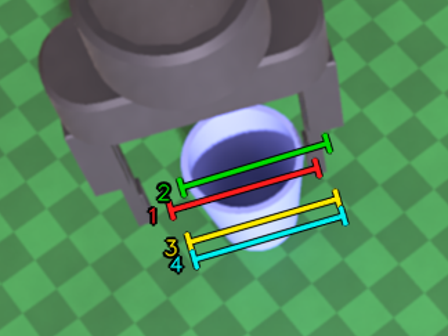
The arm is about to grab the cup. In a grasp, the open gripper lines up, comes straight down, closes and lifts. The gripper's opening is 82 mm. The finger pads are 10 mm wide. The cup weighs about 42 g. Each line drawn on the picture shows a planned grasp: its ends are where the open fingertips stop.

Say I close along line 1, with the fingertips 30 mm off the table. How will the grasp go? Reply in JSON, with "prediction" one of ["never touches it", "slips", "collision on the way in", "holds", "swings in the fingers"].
{"prediction": "holds"}
